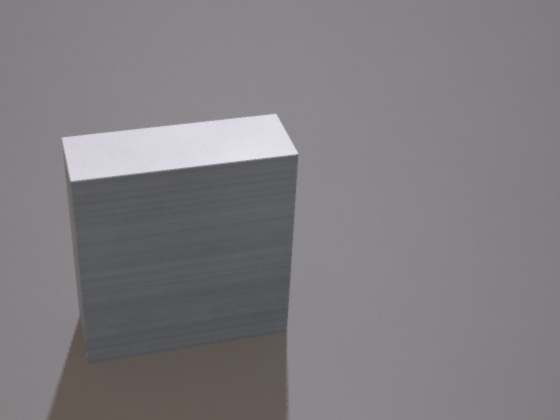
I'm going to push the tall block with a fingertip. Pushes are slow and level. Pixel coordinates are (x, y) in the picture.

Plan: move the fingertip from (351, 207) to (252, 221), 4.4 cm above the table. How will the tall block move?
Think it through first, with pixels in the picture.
In the picture, it goes mostly left.
The center of mass is at (181, 240). Projected to the push's height, it's at (180, 210).
The push's line passes below the center of mass.
Pushing left, below the center of mass, turns it clockwise.
Answer: It slides, and turns clockwise by about 5° (seen from above).
